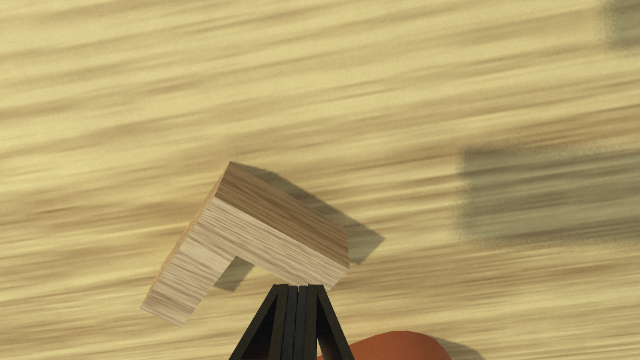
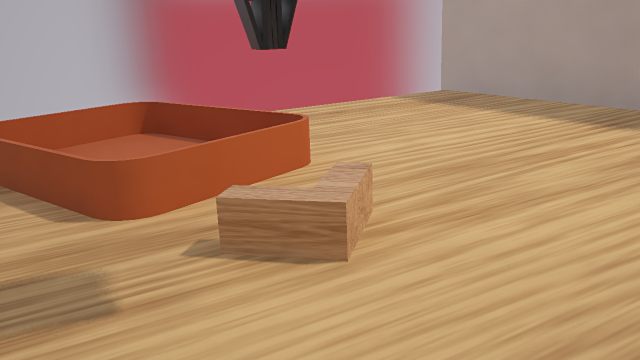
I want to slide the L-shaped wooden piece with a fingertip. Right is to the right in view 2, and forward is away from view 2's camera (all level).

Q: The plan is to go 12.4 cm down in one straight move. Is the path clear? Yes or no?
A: No
